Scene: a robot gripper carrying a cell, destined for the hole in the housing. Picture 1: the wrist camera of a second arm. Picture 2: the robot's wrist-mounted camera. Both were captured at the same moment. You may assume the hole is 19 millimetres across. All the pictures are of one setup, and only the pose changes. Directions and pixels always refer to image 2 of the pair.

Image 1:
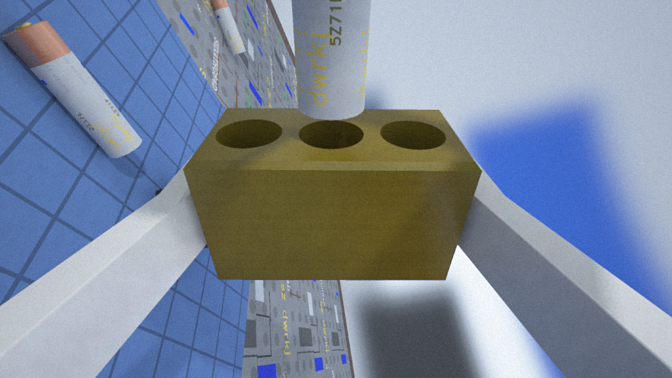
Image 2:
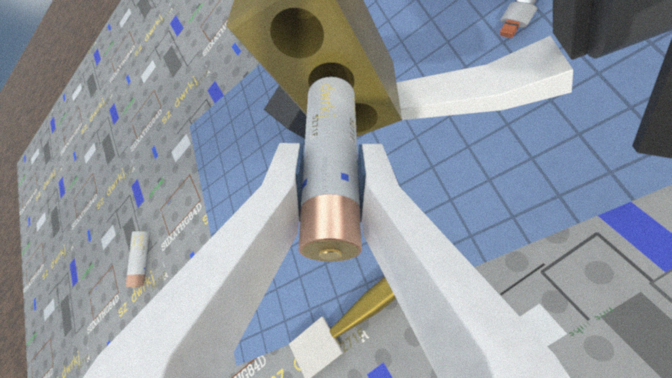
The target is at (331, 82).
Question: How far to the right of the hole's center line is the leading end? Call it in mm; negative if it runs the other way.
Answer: 0.0
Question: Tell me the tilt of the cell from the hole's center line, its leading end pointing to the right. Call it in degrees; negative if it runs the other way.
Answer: 0
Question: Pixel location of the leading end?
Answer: (331, 95)
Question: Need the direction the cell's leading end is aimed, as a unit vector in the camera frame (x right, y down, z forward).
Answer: [0.00, -0.85, 0.53]
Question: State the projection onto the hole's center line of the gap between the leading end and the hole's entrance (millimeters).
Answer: 7.8

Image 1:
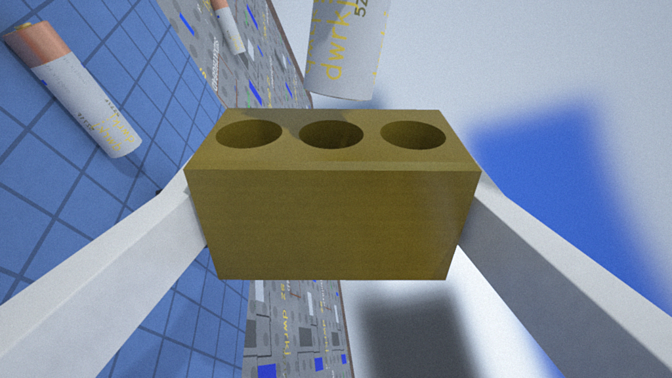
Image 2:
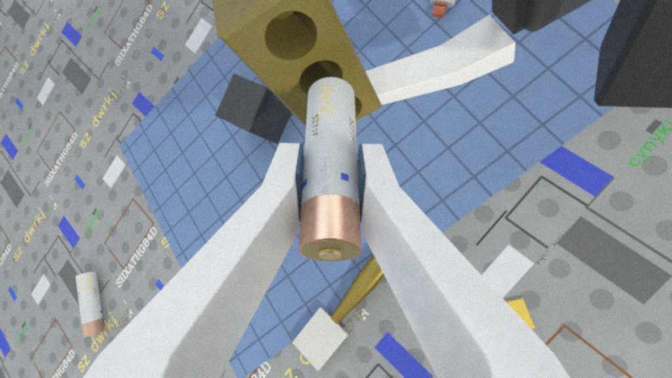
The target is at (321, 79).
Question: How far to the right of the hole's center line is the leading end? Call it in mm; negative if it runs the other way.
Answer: 1.5
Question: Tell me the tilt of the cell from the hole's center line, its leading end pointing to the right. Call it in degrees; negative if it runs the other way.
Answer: 15
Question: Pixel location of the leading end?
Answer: (331, 95)
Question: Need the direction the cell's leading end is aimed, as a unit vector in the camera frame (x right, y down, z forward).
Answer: [0.00, -0.85, 0.53]
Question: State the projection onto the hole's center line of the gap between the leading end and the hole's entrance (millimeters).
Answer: 12.2

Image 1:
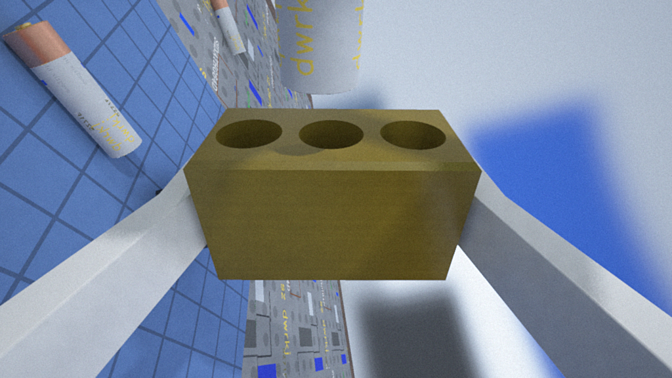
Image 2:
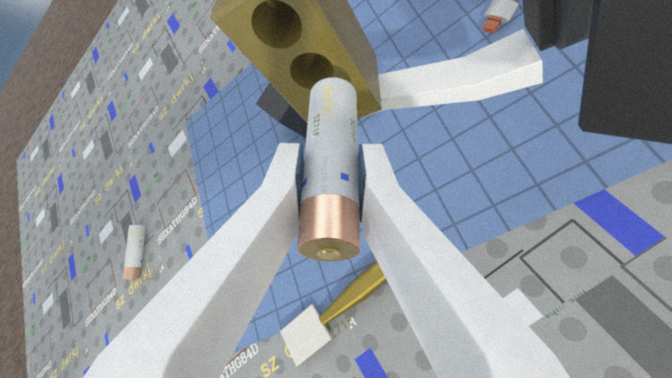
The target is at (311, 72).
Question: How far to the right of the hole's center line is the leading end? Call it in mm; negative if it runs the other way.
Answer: 9.2
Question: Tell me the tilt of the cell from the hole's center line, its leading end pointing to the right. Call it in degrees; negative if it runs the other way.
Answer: 1
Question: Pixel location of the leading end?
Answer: (333, 96)
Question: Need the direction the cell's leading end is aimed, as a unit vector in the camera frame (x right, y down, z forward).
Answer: [0.02, -0.84, 0.53]
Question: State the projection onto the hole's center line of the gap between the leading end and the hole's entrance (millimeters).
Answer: 17.6

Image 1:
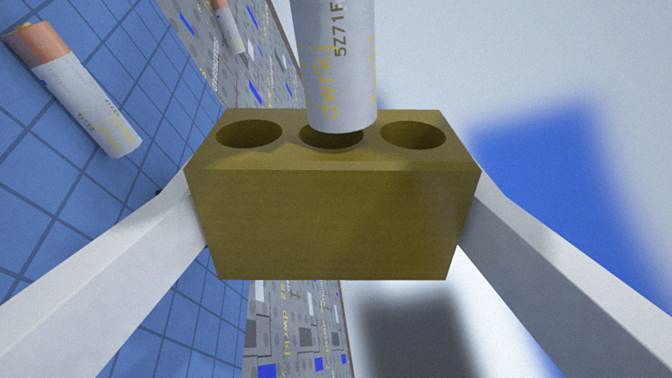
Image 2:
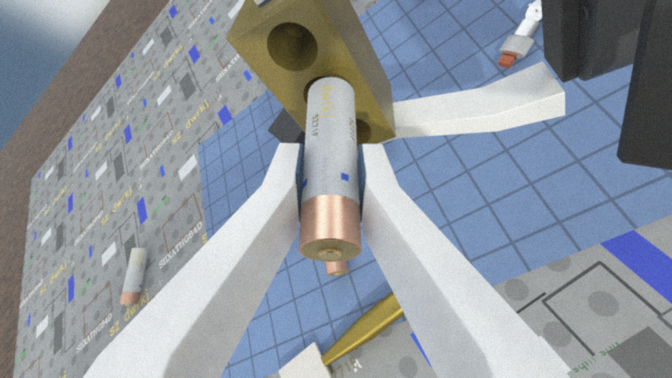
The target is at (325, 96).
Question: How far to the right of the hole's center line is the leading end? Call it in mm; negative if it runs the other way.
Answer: 2.3
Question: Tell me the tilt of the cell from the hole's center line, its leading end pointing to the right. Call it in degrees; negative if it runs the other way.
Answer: -3
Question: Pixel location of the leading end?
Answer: (331, 95)
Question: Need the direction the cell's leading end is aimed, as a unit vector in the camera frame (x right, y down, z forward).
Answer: [0.00, -0.85, 0.53]
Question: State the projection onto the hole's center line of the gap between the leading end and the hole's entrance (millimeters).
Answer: 6.6

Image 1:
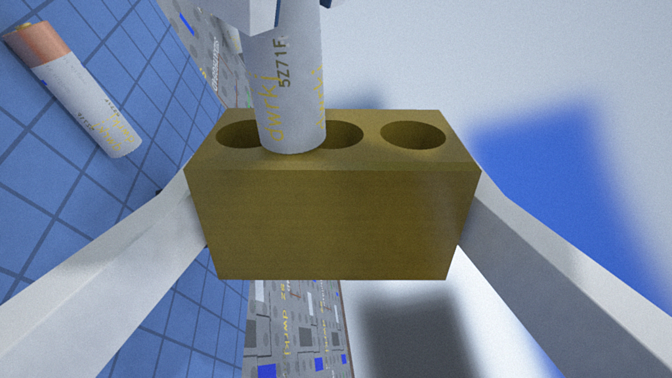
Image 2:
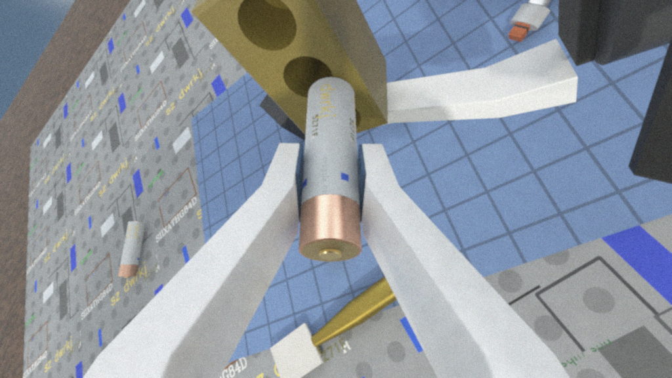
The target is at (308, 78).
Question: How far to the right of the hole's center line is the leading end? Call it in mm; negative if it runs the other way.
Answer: 9.7
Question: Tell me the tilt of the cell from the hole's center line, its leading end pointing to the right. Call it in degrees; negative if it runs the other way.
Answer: -4
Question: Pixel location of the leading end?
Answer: (331, 95)
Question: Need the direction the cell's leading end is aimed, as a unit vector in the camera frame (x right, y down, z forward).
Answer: [0.00, -0.85, 0.53]
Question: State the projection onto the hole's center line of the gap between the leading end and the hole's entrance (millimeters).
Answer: 0.7

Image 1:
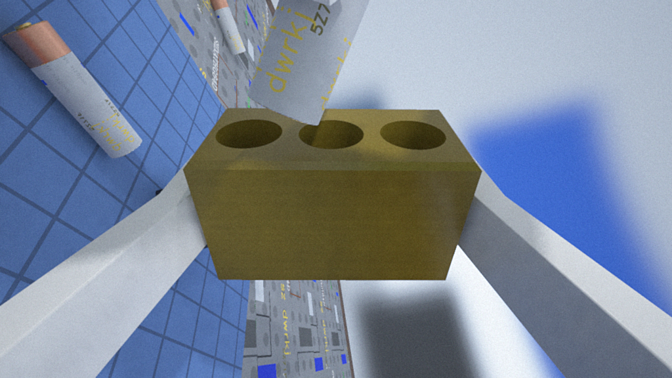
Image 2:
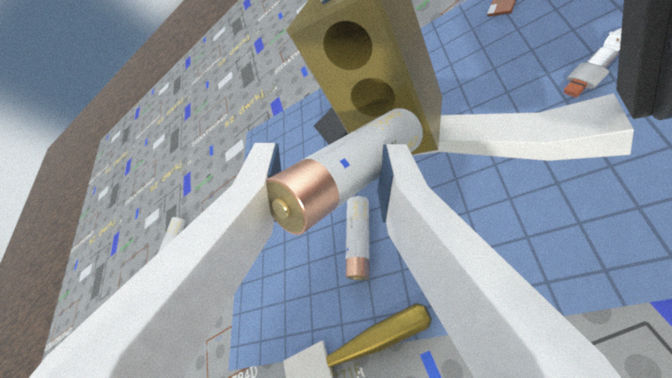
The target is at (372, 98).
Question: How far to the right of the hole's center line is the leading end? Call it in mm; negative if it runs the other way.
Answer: 15.1
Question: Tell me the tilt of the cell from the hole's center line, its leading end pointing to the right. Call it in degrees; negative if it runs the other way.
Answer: 27
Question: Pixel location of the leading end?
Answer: (402, 130)
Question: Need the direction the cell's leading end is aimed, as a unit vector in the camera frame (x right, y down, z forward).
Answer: [0.65, -0.45, 0.62]
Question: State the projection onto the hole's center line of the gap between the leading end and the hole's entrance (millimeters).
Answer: 11.1
